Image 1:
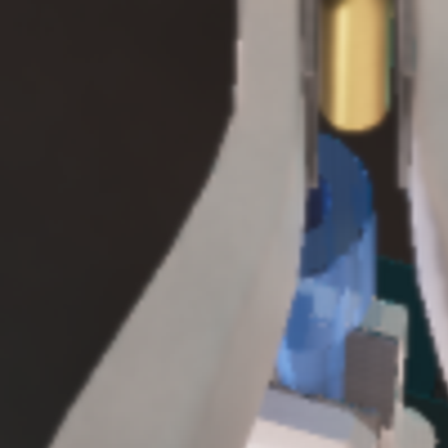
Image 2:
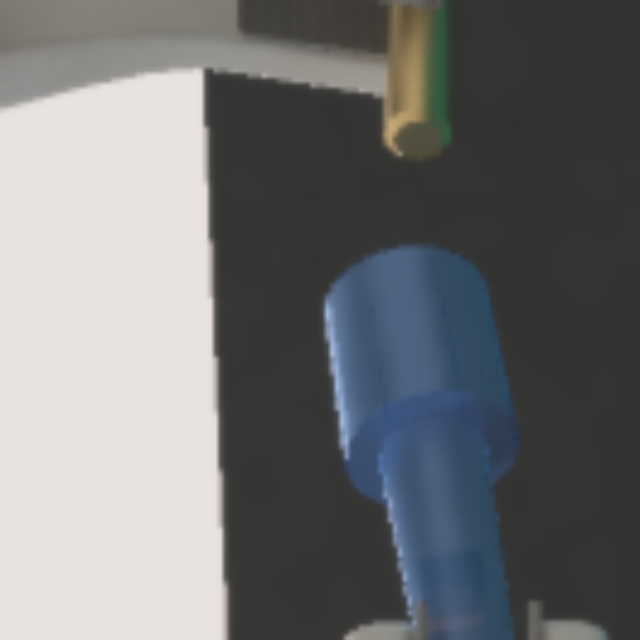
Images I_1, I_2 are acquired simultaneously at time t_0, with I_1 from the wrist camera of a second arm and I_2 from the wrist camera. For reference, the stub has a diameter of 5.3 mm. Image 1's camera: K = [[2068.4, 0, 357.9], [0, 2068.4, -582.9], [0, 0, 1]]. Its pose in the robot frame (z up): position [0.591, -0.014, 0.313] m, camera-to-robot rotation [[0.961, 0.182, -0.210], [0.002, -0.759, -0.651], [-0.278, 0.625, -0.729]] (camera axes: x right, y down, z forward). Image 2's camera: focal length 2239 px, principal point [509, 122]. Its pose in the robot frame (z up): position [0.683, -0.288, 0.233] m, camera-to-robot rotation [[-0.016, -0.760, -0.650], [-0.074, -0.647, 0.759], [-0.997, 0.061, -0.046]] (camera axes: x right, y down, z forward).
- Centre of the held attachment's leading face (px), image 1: [294, 200]
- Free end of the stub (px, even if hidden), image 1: [353, 104]
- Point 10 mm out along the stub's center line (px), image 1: [351, 180]
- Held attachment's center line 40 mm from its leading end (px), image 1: [313, 386]
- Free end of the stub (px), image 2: [417, 140]
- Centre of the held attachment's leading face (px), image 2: [406, 303]
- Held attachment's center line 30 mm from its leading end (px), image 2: [462, 626]
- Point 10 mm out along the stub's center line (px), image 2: [415, 228]
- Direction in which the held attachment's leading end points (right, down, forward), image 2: [-0.16, -0.64, 0.75]
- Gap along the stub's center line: 13.6 mm
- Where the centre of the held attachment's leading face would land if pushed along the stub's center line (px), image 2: [409, 182]
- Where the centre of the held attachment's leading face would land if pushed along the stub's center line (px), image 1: [294, 98]
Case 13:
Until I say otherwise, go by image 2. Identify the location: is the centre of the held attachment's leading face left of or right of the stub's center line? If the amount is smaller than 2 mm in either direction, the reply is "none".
none
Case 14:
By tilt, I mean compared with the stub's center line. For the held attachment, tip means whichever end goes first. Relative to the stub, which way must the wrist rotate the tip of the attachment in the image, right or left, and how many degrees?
Right, 8 degrees
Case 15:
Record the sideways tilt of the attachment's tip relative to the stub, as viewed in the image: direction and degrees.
Left, 8°
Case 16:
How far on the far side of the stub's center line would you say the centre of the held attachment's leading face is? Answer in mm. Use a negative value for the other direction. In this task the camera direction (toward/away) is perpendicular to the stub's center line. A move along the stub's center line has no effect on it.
+4.5
